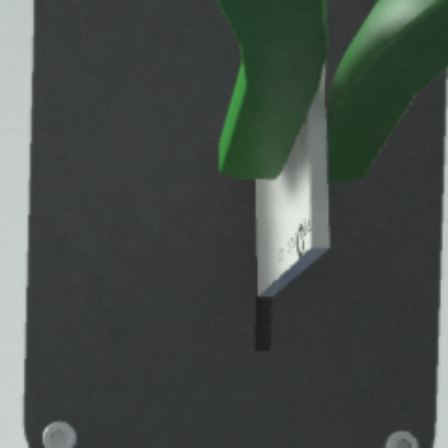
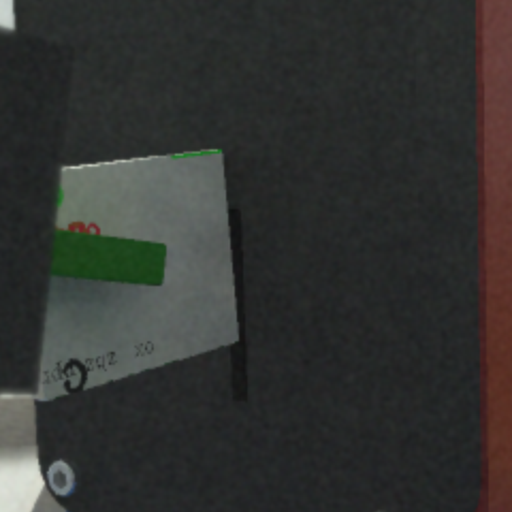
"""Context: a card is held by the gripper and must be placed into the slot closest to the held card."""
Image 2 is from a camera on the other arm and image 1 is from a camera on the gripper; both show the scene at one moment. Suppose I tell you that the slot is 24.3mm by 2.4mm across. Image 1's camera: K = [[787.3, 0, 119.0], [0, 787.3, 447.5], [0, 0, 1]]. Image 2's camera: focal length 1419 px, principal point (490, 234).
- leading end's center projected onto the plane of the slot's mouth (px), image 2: (229, 245)
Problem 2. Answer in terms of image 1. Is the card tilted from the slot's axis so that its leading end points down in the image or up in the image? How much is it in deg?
0.7 degrees up
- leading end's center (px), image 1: (263, 215)
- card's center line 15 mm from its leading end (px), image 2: (140, 264)
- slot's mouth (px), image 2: (236, 305)
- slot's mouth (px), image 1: (265, 269)
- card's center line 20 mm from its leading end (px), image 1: (292, 171)
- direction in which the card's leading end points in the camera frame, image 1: [0.00, -0.03, 1.00]
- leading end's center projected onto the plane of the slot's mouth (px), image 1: (261, 217)
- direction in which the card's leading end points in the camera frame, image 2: [0.49, -0.13, 0.86]
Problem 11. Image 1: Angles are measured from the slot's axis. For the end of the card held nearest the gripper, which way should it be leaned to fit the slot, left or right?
right
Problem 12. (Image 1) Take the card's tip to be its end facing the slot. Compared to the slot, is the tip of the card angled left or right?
Right.
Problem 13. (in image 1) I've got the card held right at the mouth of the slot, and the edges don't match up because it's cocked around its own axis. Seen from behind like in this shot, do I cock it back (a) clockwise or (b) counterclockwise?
a
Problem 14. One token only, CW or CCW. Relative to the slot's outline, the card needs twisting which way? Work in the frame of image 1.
CW
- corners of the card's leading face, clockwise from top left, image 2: (209, 149), (223, 149), (240, 341), (226, 340)
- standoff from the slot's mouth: 0.9 mm
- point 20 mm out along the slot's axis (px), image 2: (127, 335)
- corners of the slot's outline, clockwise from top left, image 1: (259, 186), (275, 187), (270, 351), (254, 350)
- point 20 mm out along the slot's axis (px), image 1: (300, 234)
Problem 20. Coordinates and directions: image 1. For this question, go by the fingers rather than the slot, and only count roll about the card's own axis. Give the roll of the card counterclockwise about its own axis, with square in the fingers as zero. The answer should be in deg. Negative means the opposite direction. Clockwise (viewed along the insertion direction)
3.2
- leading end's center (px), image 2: (225, 245)
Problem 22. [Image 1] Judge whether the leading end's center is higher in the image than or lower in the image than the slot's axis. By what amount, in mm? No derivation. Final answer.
7.7 mm higher
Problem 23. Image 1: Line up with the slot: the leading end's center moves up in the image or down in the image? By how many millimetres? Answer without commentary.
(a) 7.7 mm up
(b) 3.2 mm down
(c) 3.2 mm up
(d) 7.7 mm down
d
